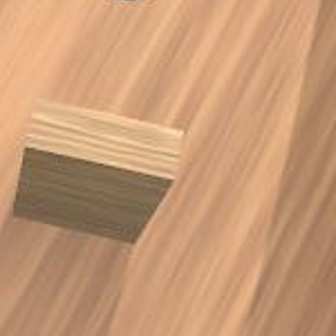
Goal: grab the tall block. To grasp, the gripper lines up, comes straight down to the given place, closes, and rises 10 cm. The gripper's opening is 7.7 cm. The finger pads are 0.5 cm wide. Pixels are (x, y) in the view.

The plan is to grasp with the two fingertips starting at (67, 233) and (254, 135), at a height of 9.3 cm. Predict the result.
It slips out as the fingers close.
